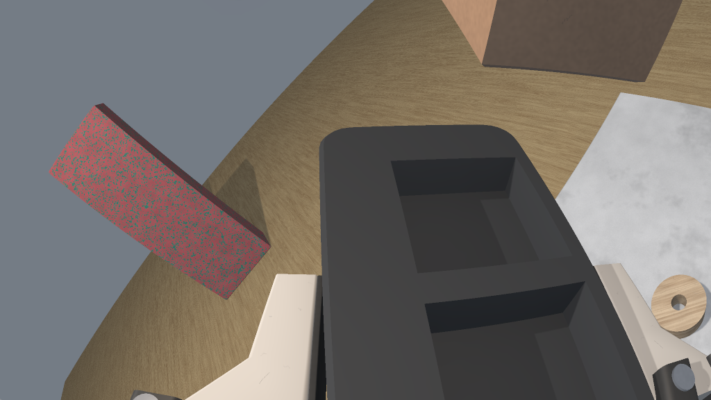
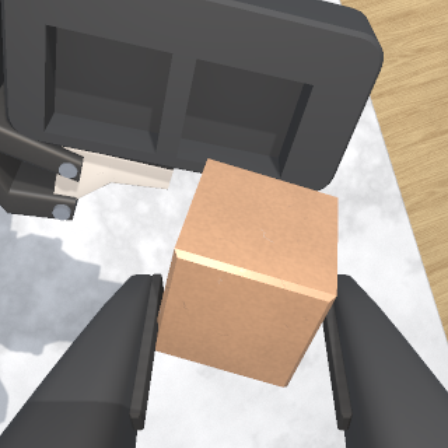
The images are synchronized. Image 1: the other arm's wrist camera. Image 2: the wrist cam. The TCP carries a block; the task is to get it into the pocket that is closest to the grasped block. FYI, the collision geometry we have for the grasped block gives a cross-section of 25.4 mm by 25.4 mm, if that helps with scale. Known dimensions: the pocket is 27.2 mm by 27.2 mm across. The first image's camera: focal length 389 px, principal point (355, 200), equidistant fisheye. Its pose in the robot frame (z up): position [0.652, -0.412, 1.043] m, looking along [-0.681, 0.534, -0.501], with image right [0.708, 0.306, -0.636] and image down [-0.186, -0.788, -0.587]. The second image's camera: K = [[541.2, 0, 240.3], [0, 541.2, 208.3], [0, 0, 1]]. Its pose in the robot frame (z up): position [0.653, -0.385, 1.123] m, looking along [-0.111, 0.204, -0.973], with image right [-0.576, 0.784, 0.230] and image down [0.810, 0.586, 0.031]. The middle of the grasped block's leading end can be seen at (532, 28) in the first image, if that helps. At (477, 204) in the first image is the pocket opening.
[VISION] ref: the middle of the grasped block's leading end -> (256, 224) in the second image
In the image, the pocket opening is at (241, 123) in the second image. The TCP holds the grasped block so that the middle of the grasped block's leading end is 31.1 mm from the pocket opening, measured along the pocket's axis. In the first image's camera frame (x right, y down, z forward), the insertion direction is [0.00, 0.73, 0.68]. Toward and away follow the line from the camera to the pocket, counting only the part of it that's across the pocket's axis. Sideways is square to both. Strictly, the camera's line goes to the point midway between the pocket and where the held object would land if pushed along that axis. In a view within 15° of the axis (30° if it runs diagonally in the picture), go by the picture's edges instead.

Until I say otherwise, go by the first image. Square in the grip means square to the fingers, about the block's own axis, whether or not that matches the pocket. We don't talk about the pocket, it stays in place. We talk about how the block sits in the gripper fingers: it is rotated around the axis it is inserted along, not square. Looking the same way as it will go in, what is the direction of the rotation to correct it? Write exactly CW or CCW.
CCW
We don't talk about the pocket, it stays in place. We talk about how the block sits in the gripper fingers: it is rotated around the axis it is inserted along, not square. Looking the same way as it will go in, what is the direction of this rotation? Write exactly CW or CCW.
CW
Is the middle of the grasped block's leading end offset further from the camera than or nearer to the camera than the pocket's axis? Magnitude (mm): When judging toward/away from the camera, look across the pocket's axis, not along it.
Further, 5.5 mm
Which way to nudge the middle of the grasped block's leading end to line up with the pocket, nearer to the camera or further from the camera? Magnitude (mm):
Nearer, 5.5 mm
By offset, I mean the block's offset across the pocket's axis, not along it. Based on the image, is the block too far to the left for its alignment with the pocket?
No
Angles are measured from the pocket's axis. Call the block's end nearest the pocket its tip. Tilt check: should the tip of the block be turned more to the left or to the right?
right
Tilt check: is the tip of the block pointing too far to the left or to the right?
left
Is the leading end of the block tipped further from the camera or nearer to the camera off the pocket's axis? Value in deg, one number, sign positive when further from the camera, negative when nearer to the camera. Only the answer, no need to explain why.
8
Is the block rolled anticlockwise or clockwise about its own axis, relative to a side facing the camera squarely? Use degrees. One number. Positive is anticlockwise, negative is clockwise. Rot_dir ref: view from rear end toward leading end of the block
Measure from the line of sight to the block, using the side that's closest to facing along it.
32
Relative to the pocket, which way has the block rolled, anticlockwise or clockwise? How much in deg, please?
Clockwise, 1°
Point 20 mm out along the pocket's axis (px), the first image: (503, 105)
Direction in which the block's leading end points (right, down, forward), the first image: [-0.02, 0.62, 0.78]
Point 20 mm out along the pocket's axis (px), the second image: (242, 172)
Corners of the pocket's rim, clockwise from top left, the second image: (196, 58), (313, 85), (280, 178), (176, 158)
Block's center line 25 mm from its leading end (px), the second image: (236, 319)
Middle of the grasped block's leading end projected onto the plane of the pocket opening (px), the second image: (253, 141)
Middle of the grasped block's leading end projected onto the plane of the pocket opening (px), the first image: (491, 188)
